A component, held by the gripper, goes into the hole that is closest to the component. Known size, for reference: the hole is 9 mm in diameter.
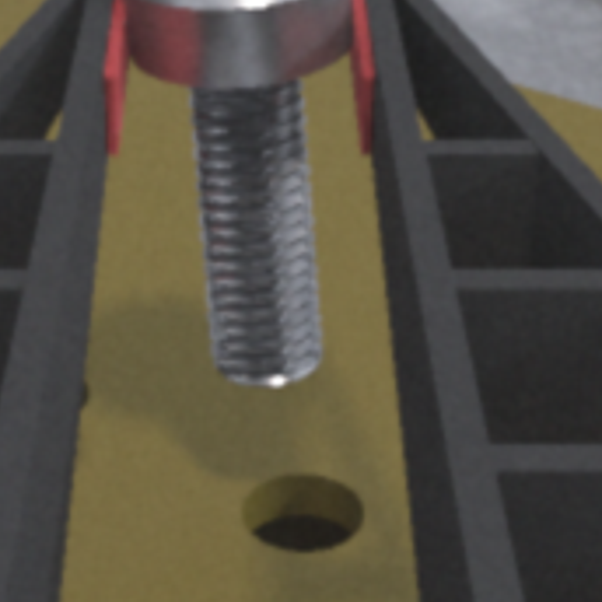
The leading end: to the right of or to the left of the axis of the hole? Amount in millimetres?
2.7 mm left
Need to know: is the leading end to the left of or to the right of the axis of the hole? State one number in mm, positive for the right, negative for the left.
-2.7
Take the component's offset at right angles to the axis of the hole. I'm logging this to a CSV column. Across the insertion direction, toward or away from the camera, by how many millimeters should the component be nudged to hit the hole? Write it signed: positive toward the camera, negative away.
3.0
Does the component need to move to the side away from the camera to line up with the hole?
No
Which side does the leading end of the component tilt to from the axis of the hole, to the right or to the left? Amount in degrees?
4° right
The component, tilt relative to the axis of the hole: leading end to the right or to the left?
right
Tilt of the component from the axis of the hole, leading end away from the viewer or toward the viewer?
toward
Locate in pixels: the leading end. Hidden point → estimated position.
(267, 361)
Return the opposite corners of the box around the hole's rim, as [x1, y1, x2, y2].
[241, 473, 364, 552]
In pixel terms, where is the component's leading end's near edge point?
(266, 389)
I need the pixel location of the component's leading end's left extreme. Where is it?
(214, 363)
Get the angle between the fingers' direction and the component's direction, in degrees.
93
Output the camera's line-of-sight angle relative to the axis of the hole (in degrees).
52
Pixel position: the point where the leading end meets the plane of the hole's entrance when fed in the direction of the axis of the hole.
(267, 485)
